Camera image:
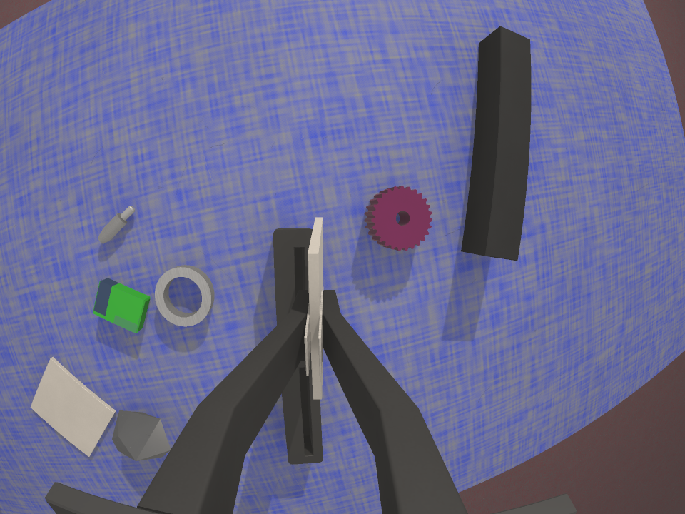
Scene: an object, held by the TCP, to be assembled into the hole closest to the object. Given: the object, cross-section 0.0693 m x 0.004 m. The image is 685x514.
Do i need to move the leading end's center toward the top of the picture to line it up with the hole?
no

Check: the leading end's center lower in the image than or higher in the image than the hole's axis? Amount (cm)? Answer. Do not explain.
higher, 1.92 cm

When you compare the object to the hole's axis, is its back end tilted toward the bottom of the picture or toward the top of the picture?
down

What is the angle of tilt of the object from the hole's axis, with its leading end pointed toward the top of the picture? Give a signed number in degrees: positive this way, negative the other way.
12

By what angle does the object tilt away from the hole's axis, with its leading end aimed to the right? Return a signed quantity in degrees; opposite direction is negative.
8

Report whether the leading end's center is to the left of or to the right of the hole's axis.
right

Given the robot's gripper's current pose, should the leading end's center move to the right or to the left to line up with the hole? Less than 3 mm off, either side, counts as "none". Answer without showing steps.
left

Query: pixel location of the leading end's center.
(319, 276)

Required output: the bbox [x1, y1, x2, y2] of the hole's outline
[294, 247, 308, 361]

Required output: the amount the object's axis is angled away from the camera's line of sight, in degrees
21 degrees

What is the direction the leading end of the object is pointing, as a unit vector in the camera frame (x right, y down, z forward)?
[-0.03, -0.31, 0.95]

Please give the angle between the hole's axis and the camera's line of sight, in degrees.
14 degrees

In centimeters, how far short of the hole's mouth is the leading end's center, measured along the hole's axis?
Hard to tell from nearly end-on: about 0.00 to 1.10 cm. A look from the side would help.

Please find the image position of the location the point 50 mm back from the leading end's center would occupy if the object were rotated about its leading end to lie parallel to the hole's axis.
(332, 294)

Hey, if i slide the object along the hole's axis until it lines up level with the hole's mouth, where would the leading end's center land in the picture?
(318, 274)

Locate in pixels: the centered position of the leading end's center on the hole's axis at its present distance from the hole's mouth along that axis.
(301, 309)
